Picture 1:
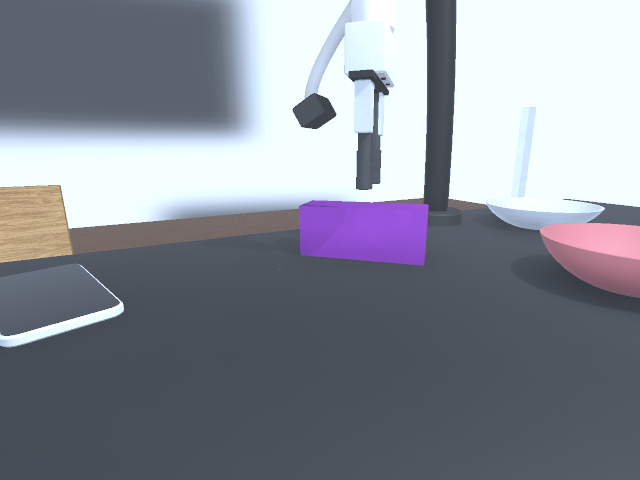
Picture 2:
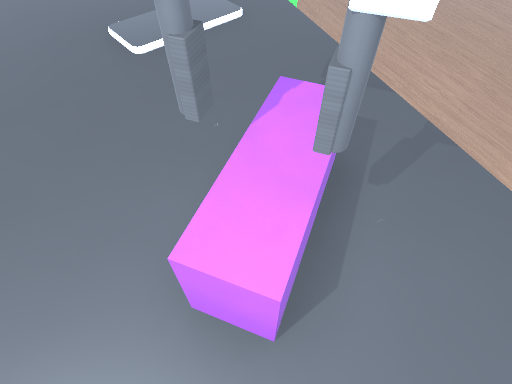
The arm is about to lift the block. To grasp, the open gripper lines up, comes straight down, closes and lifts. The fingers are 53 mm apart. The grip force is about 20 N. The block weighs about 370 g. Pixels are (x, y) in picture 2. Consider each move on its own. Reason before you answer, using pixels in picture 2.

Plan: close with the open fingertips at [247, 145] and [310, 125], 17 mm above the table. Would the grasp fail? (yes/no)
Way in: clear.
The fingers overlap it by 42 mm from their tips.
They meet a corner or a slope.
That's too steep for friction to hold.
Answer: yes

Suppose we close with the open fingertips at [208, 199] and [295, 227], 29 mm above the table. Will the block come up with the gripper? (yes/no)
Way in: a finger hits the block at [299, 206].
Answer: no
